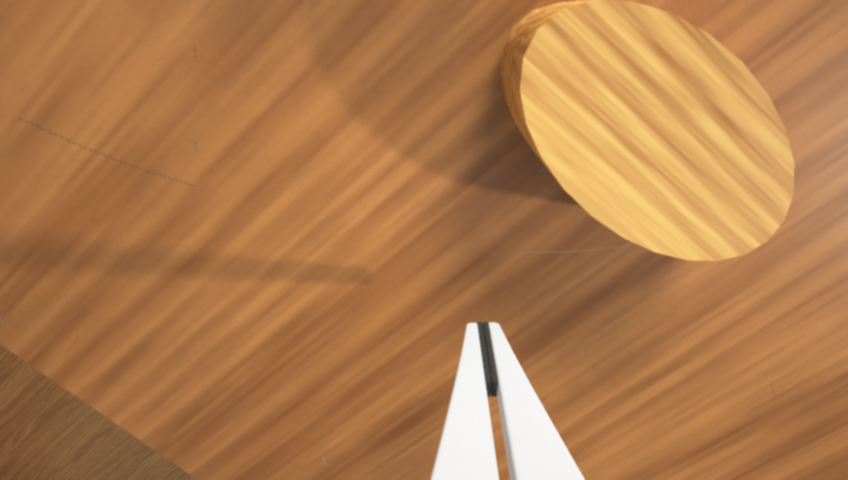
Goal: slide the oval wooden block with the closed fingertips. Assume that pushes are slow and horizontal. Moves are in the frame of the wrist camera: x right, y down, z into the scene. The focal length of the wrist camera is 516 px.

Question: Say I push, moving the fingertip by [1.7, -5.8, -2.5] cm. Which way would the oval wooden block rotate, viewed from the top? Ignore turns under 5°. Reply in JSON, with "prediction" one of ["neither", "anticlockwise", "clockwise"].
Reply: {"prediction": "clockwise"}
